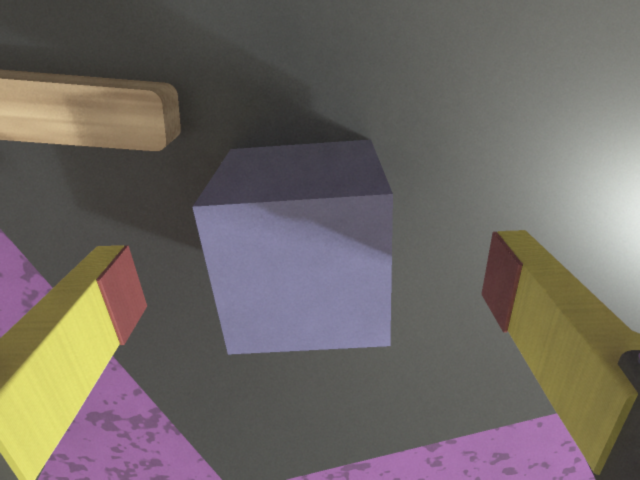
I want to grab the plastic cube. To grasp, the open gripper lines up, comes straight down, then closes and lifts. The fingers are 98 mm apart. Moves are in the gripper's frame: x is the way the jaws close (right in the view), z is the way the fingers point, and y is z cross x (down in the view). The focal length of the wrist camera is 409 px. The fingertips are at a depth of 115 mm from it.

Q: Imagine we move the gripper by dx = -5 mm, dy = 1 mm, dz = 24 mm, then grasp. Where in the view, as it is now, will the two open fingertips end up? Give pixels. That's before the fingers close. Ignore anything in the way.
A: (153, 239) and (446, 228)

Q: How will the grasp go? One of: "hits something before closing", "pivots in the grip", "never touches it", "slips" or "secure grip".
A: secure grip

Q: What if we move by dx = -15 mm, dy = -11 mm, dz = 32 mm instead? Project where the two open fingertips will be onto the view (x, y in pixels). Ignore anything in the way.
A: (123, 197) and (413, 186)

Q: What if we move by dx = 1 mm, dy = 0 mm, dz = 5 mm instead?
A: (148, 267) and (484, 254)
